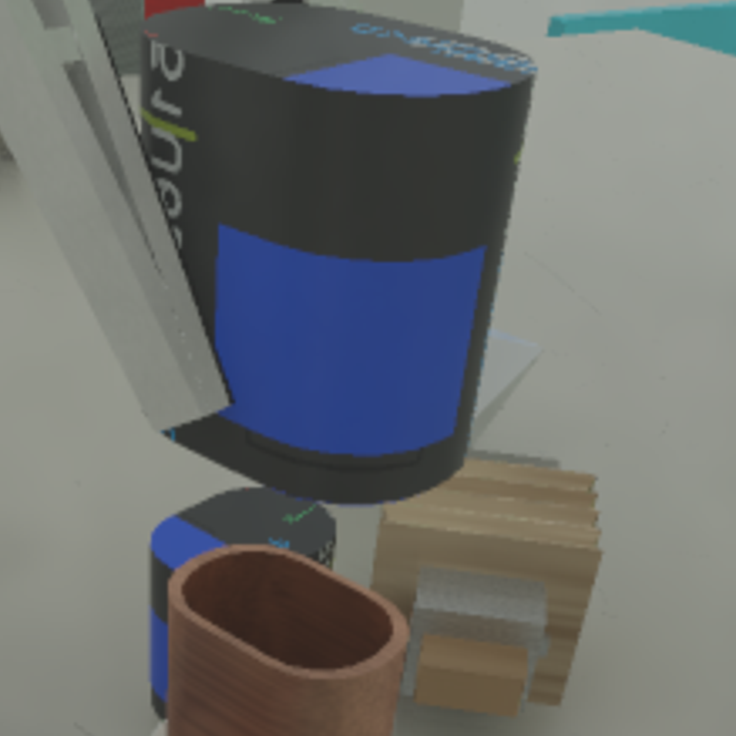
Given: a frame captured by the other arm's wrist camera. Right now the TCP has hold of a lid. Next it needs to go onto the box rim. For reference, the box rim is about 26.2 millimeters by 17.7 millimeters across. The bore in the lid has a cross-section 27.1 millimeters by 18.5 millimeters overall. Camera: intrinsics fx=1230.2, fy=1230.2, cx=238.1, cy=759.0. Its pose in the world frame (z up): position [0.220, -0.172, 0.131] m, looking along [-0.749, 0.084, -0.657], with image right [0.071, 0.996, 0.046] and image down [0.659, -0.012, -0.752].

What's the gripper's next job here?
It's lined up and straight, so slide it straight on.
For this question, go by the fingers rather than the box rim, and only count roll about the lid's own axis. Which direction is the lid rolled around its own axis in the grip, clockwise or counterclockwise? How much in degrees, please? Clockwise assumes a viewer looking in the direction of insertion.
0°
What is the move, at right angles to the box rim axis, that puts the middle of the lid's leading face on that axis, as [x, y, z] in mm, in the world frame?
[0.0, 0.0, 0.0]
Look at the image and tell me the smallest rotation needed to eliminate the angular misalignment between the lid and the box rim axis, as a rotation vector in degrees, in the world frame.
[0, 0, 0]
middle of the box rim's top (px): (286, 606)
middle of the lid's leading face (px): (301, 425)
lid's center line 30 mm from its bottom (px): (332, 59)
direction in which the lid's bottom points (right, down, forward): [-0.04, 0.75, 0.66]
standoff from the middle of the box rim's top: 2.0 cm
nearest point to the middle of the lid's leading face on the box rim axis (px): (301, 425)
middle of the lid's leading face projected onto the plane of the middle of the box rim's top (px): (286, 606)
